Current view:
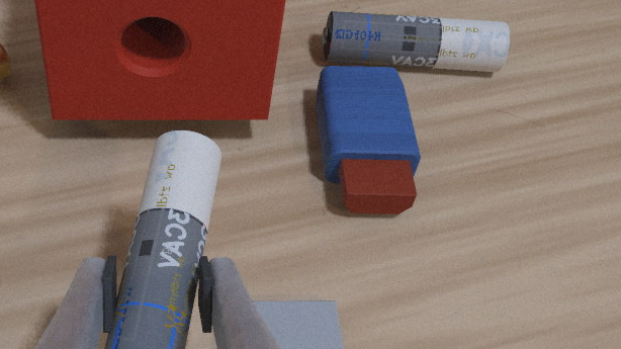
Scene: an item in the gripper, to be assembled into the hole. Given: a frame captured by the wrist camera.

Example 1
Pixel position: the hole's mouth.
(153, 47)

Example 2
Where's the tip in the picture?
(188, 150)

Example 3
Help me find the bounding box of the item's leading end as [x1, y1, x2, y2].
[155, 128, 221, 170]

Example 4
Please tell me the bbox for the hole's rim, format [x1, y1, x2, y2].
[120, 21, 185, 72]

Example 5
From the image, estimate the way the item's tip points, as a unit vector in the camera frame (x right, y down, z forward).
[0.19, -0.84, 0.51]

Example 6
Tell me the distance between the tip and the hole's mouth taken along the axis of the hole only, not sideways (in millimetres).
32.9 mm

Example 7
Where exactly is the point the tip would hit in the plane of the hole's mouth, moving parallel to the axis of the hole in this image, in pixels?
(185, 48)

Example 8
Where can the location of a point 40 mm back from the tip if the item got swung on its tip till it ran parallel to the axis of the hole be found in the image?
(193, 314)

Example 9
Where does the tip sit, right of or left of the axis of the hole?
right

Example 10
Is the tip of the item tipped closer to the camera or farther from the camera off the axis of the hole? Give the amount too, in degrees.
closer, 7°

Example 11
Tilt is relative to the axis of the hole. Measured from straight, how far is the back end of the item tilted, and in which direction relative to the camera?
7°, away from the camera

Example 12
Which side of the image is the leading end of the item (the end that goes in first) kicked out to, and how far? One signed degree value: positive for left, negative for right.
-11°

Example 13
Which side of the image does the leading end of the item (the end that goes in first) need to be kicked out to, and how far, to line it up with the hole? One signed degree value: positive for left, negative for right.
11°

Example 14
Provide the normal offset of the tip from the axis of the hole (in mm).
7.5 mm
